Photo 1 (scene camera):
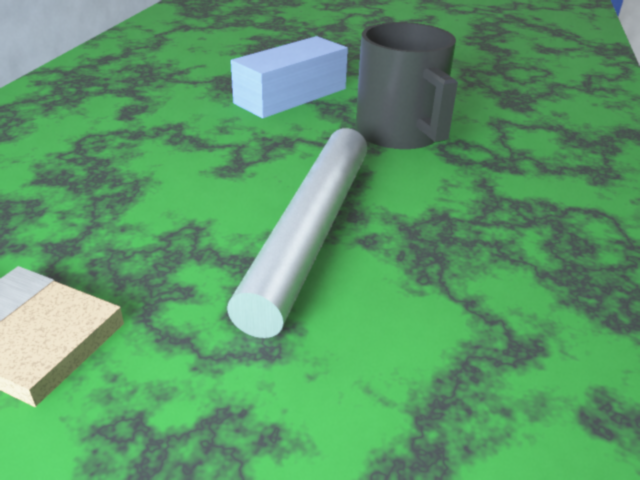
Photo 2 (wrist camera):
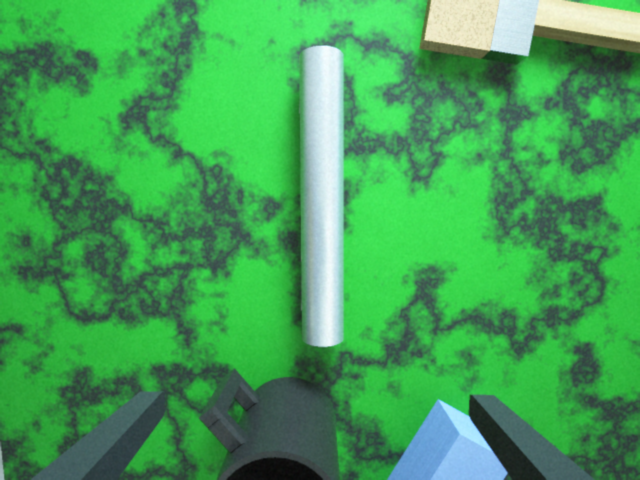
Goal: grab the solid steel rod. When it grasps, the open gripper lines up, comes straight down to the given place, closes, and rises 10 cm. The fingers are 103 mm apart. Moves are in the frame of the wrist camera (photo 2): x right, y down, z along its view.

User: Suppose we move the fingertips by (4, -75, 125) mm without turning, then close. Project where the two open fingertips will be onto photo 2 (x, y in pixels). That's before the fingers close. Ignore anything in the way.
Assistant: (253, 212) and (396, 213)

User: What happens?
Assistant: It's held firmly, and lifts cleanly.
